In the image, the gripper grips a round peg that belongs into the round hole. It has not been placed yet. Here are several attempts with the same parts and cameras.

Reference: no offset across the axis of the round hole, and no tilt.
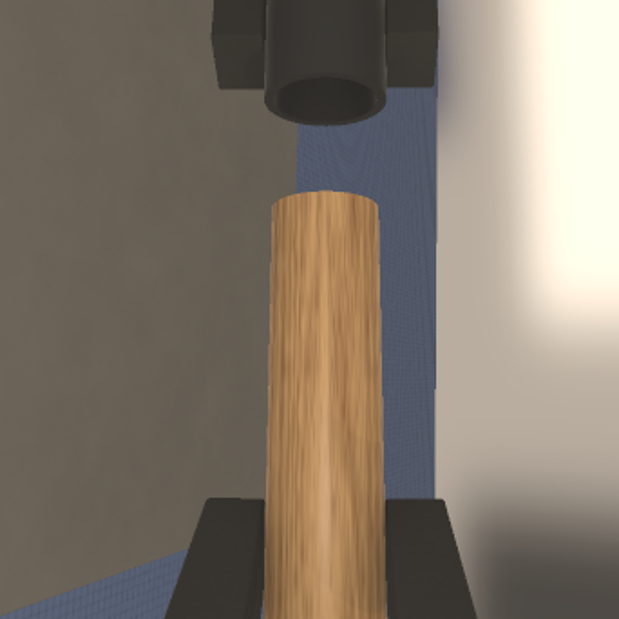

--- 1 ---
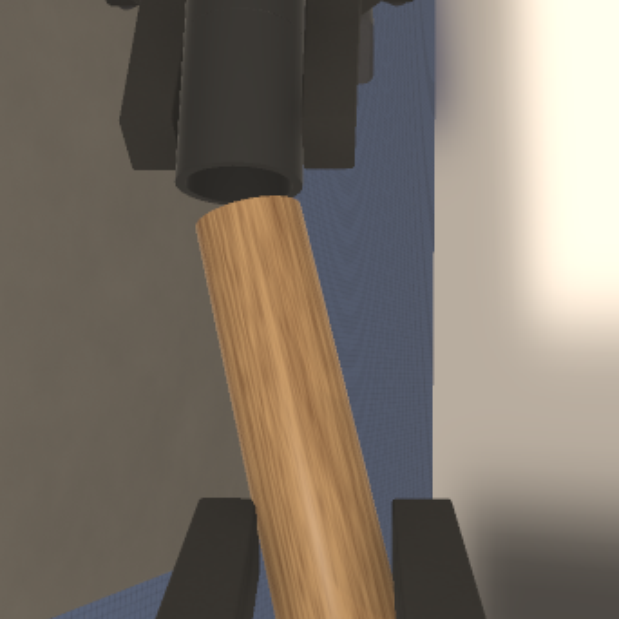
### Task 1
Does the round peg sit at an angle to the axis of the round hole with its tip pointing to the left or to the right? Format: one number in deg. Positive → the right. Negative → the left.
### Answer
-13.7
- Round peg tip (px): (248, 216)
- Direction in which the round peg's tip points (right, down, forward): [-0.24, -0.92, 0.31]

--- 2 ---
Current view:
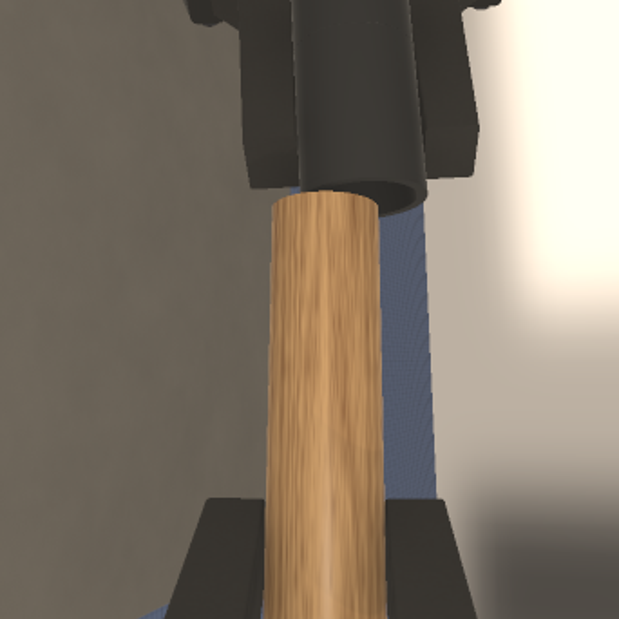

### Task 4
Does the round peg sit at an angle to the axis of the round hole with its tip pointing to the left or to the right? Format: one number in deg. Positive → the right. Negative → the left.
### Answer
3.1
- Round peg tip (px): (325, 209)
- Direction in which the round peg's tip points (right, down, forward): [0.00, -0.94, 0.33]

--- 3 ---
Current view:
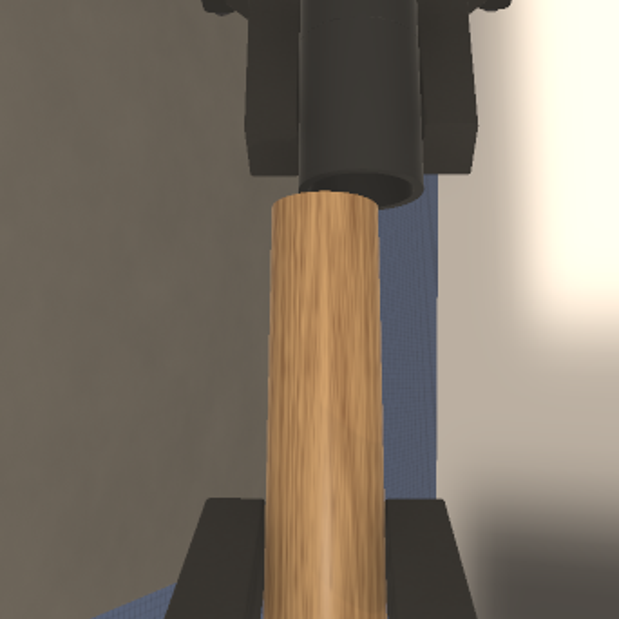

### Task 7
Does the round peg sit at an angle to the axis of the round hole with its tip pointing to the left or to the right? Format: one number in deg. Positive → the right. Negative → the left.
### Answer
0.0

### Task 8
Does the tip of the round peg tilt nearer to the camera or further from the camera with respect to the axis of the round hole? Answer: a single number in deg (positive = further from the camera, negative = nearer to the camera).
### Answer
0.1
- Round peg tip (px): (324, 209)
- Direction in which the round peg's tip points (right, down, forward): [0.00, -0.94, 0.33]

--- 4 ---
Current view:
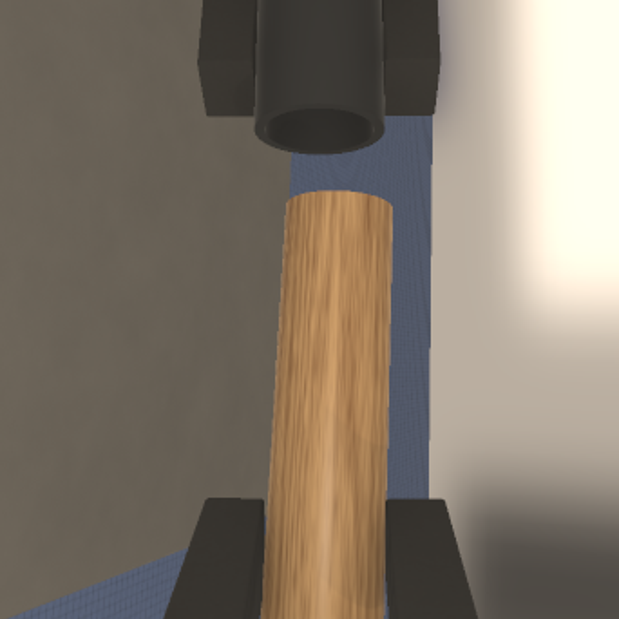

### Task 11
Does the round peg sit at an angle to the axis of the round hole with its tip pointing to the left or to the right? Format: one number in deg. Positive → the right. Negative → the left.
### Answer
2.6

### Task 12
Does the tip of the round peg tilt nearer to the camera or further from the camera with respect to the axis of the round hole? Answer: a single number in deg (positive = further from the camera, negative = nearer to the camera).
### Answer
-0.1
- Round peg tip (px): (339, 207)
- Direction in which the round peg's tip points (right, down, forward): [0.05, -0.95, 0.31]

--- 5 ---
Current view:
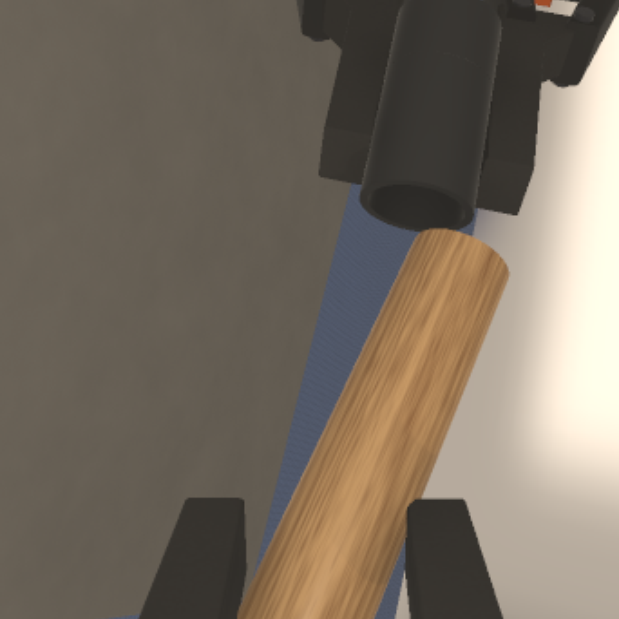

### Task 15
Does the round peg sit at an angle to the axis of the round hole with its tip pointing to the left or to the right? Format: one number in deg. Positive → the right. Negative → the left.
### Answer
12.9

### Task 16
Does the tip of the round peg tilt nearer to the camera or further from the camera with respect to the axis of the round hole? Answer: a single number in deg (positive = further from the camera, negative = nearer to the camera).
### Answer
7.8
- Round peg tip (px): (460, 260)
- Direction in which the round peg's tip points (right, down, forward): [0.43, -0.76, 0.49]

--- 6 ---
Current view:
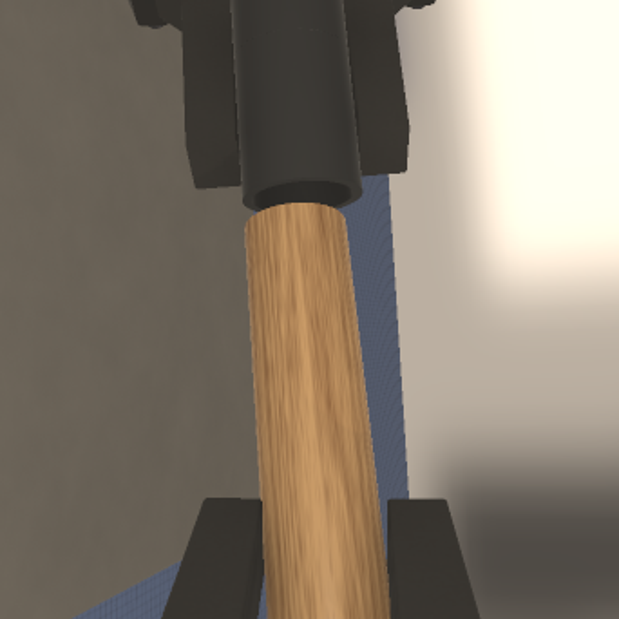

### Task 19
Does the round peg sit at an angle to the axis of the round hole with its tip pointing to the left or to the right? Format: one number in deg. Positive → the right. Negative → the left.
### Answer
-0.6

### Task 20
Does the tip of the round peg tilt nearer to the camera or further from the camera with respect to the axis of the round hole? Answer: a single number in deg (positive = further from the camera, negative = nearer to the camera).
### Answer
10.1
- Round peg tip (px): (295, 226)
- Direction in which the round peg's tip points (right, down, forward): [-0.09, -0.88, 0.46]

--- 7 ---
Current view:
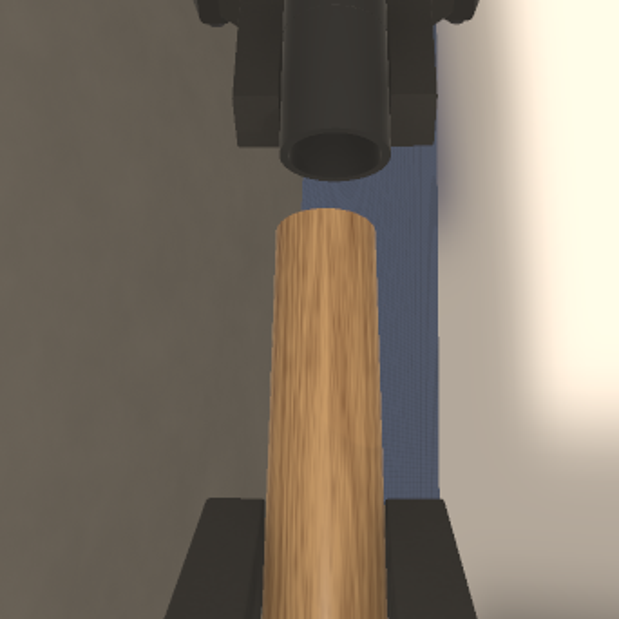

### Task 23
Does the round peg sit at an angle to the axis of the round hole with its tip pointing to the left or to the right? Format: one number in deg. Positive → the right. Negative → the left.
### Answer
-0.1

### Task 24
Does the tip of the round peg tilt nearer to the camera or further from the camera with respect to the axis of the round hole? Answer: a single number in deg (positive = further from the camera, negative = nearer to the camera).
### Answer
5.9
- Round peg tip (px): (325, 233)
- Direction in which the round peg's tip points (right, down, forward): [0.01, -0.85, 0.52]
